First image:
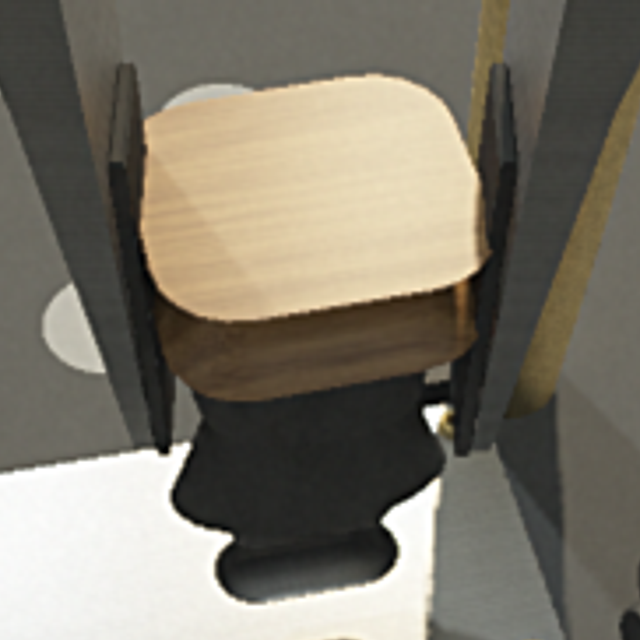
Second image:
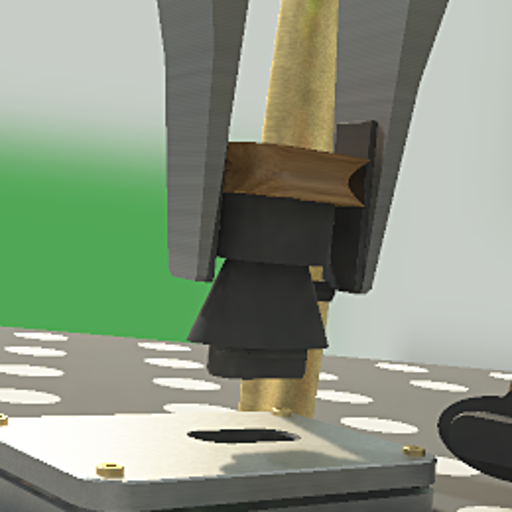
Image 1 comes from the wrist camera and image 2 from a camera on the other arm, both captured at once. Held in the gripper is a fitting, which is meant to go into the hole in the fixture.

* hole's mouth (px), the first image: [307, 558]
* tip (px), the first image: [308, 511]
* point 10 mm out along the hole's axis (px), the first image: [306, 511]
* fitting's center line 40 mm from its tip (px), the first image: [307, 243]
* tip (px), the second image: [256, 375]
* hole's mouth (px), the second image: [245, 435]
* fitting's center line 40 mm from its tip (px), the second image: [276, 179]
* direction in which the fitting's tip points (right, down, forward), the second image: [-0.10, 0.99, -0.03]
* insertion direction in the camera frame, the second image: [-0.10, 0.99, -0.03]
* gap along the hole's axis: 0.0125 m
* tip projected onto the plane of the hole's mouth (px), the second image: [250, 437]
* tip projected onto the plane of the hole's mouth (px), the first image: [309, 570]
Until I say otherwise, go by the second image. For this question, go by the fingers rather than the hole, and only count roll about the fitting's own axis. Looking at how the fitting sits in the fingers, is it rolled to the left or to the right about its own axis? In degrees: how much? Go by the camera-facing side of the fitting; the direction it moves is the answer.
right, 13 degrees
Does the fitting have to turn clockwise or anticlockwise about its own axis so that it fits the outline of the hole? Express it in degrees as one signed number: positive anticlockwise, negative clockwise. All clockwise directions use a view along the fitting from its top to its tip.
-1
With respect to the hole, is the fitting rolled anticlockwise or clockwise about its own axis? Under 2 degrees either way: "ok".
ok
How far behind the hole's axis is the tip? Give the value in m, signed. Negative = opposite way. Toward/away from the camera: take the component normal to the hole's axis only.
-0.0016
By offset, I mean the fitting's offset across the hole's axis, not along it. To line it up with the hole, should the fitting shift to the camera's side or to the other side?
the other side
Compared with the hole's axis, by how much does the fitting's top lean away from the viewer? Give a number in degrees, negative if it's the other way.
0
